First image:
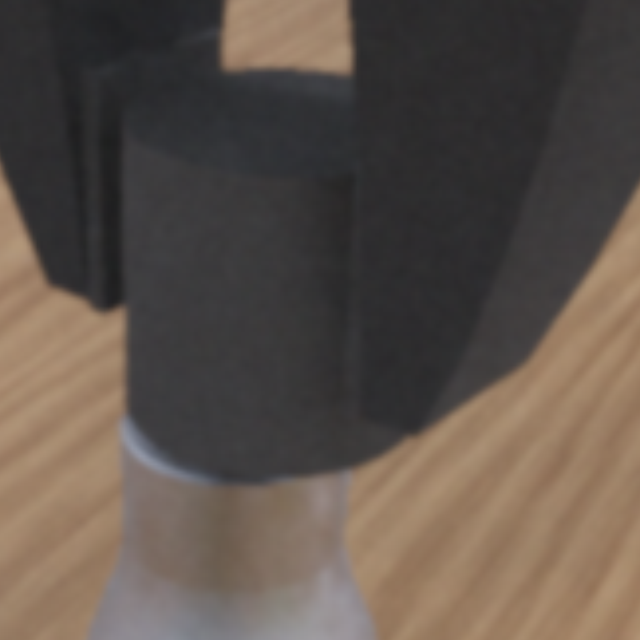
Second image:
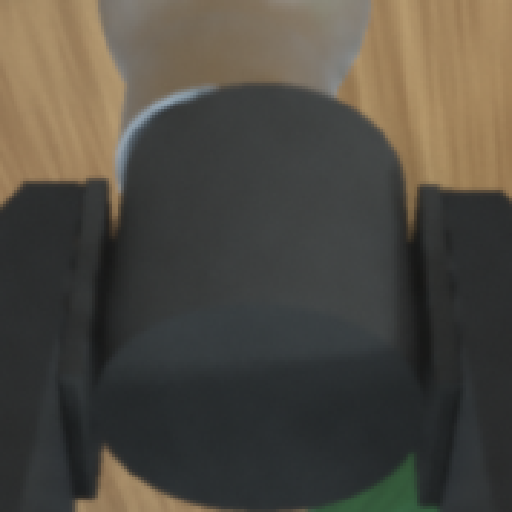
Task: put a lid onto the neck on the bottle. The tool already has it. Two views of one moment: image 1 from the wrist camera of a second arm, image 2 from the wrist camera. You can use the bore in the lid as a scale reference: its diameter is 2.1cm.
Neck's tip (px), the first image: [236, 420]
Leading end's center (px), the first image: [271, 403]
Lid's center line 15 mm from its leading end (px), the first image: [278, 243]
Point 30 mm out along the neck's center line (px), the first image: [242, 92]
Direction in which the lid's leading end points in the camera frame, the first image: [-0.02, 0.86, 0.51]
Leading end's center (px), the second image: [263, 193]
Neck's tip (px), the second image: [225, 177]
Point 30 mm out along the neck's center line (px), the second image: [213, 441]
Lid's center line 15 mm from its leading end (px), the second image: [260, 315]
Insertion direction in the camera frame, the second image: [0.02, -0.70, 0.71]
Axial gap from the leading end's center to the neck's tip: 2.8 mm
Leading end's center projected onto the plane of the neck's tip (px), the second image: [263, 172]
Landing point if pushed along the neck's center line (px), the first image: [270, 430]

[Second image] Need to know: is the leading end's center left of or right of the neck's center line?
Right

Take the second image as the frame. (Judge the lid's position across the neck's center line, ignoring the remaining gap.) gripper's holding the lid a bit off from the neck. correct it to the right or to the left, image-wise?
to the left

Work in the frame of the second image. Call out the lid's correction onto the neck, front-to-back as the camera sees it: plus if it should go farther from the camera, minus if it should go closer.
+0.7 mm

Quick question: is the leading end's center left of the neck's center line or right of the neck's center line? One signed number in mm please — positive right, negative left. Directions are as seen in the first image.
3.1

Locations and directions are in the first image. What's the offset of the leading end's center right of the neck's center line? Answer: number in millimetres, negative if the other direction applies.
3.1
